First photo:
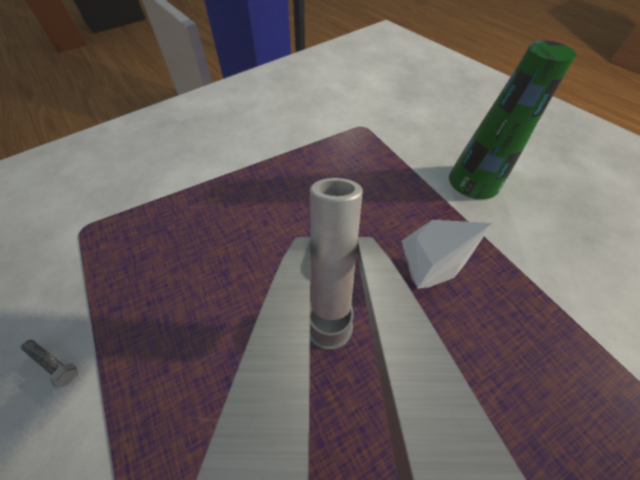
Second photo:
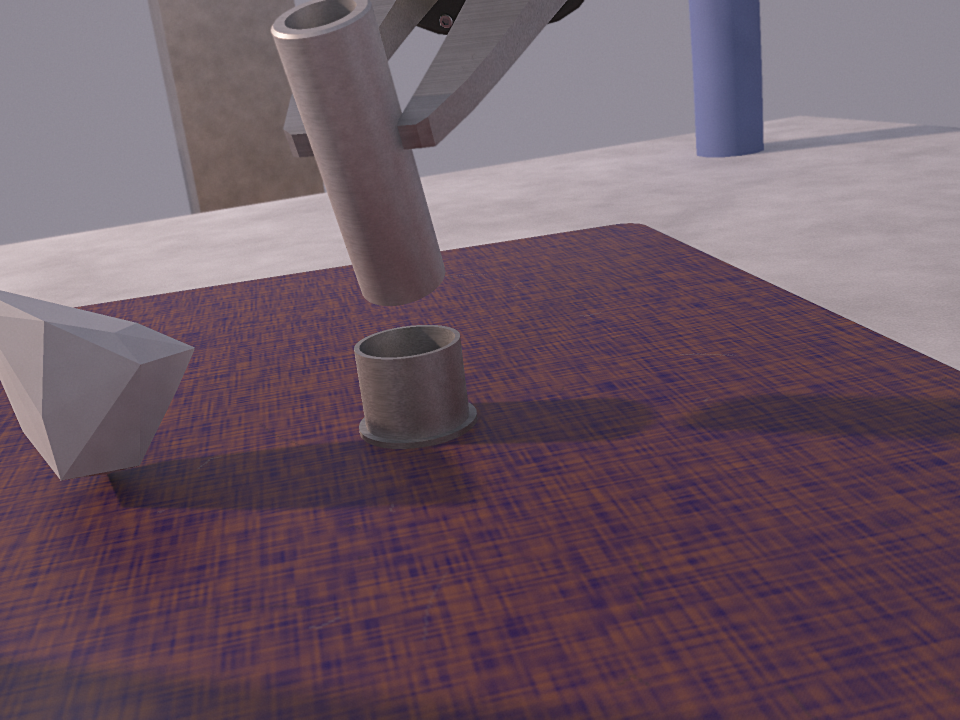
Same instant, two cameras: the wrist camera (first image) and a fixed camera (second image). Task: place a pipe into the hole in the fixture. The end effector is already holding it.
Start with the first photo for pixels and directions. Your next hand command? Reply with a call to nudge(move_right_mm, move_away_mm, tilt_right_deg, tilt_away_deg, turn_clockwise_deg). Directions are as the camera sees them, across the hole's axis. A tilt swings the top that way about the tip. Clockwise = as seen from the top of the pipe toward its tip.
nudge(0.3, 1.8, 3, -21, 0)
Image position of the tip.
(330, 304)
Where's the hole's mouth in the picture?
(330, 312)
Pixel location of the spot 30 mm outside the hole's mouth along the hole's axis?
(332, 291)
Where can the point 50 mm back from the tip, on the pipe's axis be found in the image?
(334, 232)
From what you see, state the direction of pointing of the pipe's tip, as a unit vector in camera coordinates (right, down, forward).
[0.01, 0.82, 0.58]
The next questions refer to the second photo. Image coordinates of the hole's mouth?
(407, 341)
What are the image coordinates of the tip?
(403, 279)
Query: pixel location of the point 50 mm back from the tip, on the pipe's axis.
(350, 109)
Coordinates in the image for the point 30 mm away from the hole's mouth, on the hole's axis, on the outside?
(392, 233)
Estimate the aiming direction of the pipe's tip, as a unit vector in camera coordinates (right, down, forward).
[0.20, 0.76, 0.62]
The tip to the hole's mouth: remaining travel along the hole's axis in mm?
17 mm
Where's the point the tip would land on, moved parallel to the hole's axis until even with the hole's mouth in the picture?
(411, 339)
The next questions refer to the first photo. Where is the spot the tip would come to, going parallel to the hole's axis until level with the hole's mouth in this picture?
(329, 315)
